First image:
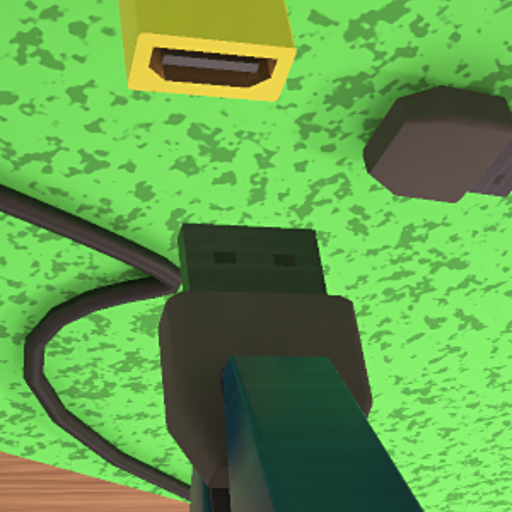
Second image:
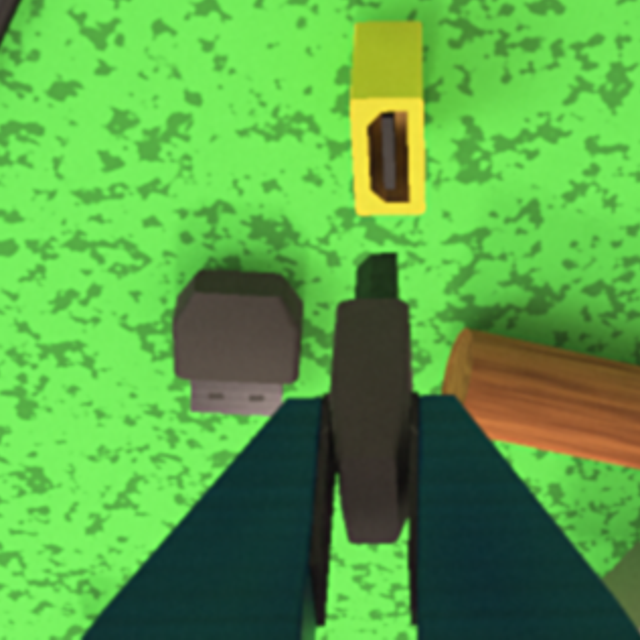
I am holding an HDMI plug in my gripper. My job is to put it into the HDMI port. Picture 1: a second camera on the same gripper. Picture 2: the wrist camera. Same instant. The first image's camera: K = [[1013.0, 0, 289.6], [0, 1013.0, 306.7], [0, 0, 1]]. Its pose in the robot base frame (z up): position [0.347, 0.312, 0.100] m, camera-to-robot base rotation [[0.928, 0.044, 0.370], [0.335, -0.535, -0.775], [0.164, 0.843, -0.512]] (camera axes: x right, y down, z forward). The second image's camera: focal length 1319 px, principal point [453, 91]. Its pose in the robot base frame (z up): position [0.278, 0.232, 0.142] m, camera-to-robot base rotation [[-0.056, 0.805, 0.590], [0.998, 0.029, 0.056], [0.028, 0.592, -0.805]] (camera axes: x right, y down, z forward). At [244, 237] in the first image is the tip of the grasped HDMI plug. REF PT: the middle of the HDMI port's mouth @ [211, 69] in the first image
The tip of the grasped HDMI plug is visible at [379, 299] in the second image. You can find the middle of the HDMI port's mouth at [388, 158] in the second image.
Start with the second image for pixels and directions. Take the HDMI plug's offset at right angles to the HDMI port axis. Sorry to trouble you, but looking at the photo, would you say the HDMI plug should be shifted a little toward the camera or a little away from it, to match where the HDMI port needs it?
toward
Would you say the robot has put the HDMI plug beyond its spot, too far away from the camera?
Yes
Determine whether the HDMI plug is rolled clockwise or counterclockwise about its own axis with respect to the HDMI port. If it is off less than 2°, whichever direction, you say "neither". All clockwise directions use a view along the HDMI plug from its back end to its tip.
neither
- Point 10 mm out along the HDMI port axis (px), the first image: [223, 135]
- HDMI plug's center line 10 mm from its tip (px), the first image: [256, 320]
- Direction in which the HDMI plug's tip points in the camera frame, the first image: [-0.14, -0.85, 0.51]
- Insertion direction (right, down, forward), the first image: [-0.16, -0.84, 0.51]
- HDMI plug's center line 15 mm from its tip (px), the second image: [374, 406]
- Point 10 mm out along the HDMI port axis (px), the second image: [387, 213]
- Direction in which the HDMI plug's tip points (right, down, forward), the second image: [-0.02, -0.58, 0.82]
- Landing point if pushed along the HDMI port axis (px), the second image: [382, 162]
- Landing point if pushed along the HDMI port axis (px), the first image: [216, 74]
